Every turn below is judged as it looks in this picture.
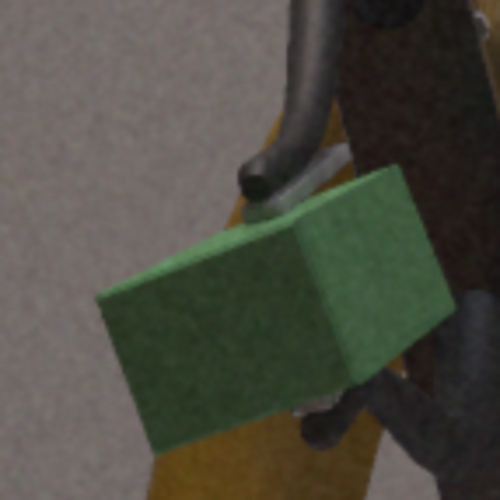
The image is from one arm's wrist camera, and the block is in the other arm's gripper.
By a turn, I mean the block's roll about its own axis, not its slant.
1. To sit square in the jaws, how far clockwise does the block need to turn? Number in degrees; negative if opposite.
9
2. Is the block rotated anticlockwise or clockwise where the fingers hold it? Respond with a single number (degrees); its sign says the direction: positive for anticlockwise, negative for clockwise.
9
